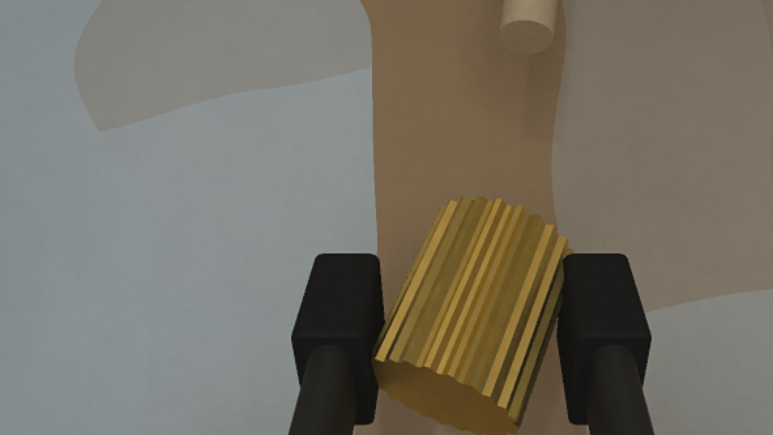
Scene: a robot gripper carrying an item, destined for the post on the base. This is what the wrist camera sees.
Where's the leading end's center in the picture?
[505, 241]

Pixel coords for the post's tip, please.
[526, 37]

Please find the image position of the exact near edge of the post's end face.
[528, 20]

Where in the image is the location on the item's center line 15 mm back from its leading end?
[462, 344]

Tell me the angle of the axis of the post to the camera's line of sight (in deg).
54

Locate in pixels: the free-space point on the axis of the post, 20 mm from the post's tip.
[511, 164]

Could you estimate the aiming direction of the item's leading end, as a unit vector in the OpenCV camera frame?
[0.36, -0.78, 0.51]

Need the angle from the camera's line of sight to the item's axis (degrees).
61

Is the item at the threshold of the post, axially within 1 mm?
No

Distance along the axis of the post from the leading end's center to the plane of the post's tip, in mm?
29.9 mm

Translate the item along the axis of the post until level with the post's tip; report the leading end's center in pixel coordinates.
[527, 46]

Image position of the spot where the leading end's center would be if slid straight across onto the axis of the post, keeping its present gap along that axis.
[503, 235]

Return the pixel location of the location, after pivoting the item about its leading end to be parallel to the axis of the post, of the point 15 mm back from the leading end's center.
[492, 358]

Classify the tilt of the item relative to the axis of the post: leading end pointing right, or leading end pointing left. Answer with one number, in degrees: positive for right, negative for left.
14

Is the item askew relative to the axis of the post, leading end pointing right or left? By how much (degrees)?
14° right

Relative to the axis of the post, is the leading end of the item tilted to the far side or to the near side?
Far side

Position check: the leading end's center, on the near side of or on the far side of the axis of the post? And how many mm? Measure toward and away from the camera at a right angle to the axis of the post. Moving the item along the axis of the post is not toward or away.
2.2 mm to the far side

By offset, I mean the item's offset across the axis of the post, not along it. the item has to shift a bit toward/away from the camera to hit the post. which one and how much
toward, 2.2 mm

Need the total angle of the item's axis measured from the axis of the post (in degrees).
17
